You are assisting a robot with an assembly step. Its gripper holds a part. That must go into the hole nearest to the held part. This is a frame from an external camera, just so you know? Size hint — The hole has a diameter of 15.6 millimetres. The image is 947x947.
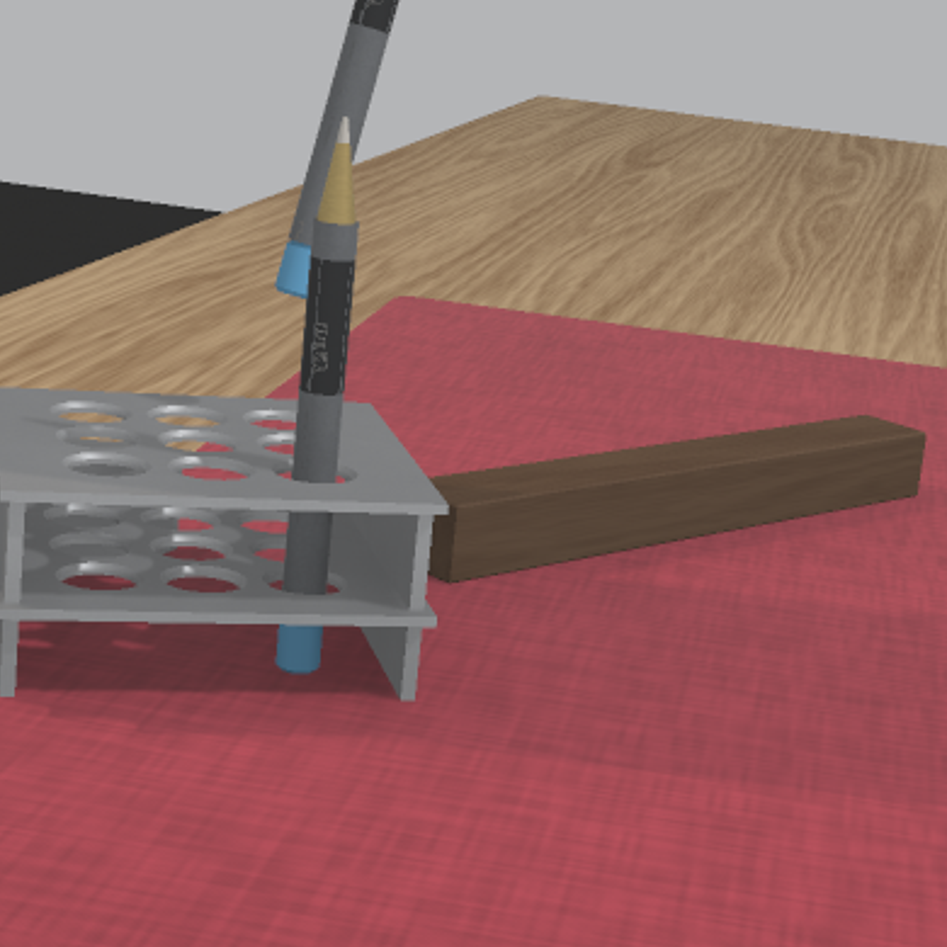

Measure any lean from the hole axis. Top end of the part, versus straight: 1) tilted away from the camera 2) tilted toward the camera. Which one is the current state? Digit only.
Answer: 1
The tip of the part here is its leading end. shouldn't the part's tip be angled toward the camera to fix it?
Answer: no
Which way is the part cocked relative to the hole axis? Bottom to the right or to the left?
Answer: left
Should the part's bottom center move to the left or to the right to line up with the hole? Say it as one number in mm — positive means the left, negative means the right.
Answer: 0
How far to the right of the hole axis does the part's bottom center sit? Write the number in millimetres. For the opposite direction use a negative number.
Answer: 0
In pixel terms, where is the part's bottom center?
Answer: (293, 295)
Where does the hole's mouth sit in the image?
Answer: (282, 419)
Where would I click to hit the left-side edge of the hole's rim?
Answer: (247, 416)
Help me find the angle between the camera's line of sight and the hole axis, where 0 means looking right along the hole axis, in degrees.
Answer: 76.0 degrees
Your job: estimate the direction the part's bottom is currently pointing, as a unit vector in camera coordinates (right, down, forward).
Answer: [-0.28, 0.96, 0.08]
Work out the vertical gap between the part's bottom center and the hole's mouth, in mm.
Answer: 28 mm
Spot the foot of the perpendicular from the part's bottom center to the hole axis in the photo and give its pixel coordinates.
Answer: (293, 295)
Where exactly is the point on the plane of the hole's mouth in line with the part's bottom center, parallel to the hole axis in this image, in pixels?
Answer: (283, 418)
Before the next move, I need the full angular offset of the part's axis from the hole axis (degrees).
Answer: 13.9 degrees
